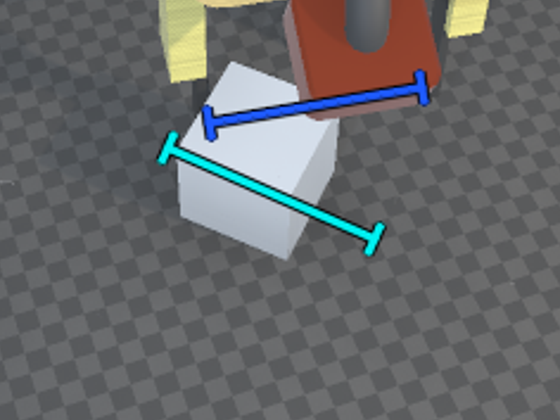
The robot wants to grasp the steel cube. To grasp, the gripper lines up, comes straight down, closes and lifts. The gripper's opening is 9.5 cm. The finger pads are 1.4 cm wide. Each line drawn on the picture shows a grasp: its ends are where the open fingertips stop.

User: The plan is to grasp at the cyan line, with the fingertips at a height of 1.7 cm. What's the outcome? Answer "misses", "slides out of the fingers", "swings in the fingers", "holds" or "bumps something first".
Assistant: holds
